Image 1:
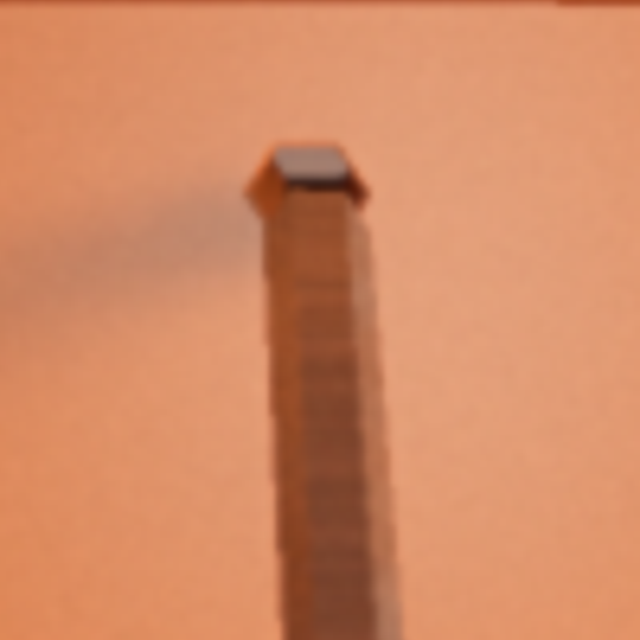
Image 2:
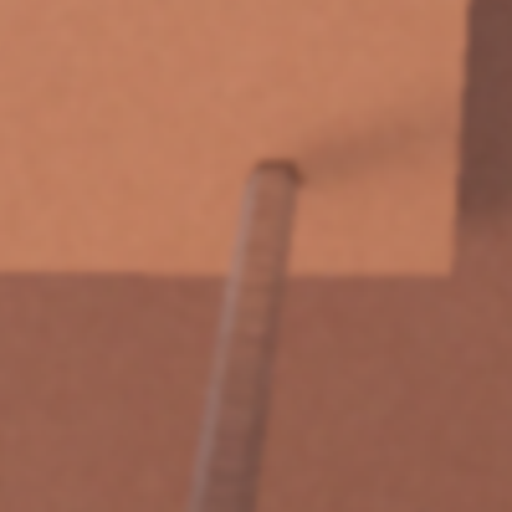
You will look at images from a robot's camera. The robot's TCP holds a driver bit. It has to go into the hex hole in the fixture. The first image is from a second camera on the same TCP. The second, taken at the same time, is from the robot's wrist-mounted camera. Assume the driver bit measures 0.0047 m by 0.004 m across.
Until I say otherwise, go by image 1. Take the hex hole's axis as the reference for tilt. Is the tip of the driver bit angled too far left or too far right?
Too far left
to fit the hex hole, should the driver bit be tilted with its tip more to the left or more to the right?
right
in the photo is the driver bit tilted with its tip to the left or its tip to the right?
left
